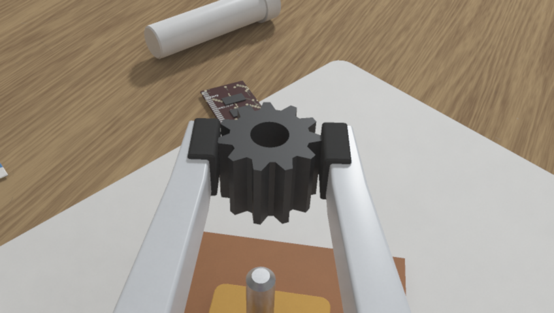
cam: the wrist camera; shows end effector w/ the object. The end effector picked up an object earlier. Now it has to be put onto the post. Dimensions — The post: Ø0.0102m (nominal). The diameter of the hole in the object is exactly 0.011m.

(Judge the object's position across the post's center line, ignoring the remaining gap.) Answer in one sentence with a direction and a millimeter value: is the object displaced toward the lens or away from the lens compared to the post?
It is displaced 7.5 mm away from the lens.
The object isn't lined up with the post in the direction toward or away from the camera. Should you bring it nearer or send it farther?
Nearer
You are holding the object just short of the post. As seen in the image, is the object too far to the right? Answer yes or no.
Yes
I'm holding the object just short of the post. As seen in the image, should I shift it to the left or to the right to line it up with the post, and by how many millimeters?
To the left, 1.8 mm
